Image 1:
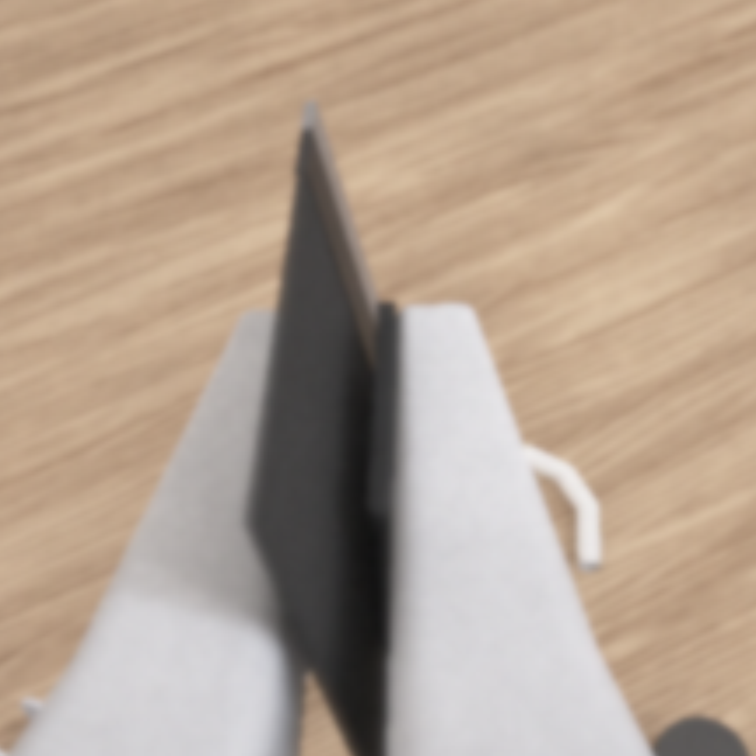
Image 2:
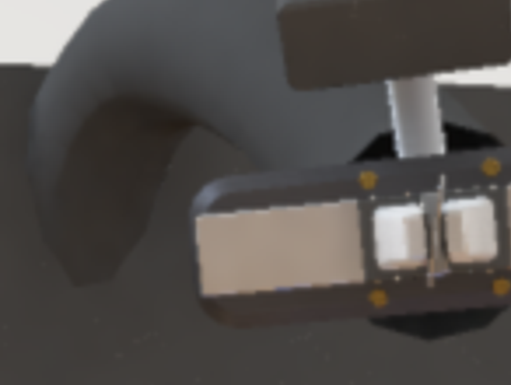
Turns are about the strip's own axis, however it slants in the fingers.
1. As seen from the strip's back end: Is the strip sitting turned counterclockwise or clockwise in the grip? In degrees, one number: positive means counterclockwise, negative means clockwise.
12
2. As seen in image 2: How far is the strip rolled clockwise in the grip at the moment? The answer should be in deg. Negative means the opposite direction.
12
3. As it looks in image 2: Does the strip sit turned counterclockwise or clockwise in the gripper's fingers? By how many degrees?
clockwise, 12°
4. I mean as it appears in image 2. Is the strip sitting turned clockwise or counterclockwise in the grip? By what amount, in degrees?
clockwise, 12°
